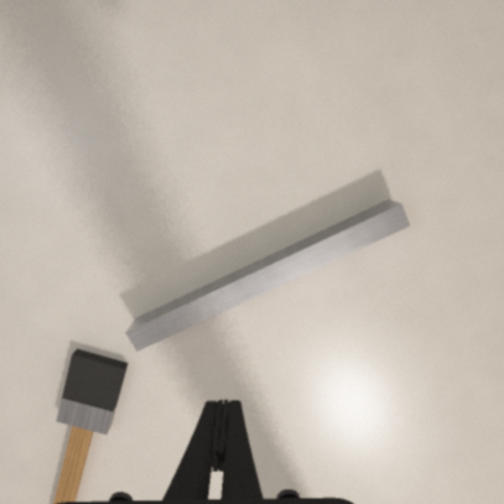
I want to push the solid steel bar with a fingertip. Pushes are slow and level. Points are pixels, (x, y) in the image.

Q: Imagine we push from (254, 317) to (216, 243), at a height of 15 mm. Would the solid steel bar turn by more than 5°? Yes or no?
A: Yes
